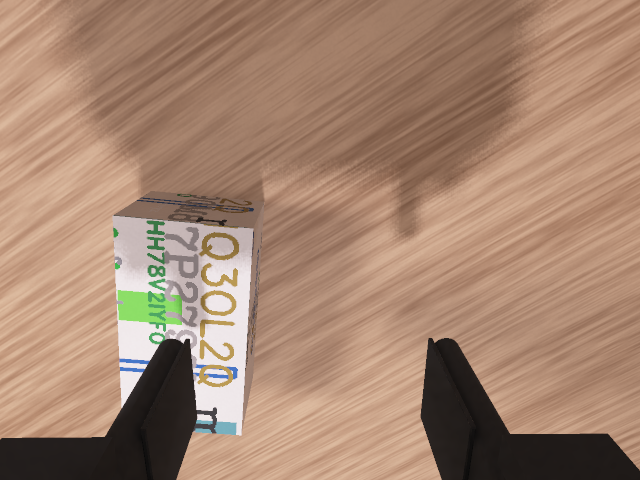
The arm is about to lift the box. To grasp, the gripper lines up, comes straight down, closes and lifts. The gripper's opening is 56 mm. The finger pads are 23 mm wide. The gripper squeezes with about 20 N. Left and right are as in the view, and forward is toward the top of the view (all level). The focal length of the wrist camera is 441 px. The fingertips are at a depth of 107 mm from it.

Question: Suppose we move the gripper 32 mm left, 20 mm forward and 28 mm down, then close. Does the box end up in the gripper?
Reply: Yes.

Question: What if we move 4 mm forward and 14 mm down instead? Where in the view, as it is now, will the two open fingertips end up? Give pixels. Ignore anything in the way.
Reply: (205, 336) and (412, 336)

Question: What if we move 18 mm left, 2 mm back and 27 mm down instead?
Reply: (158, 330) and (343, 330)
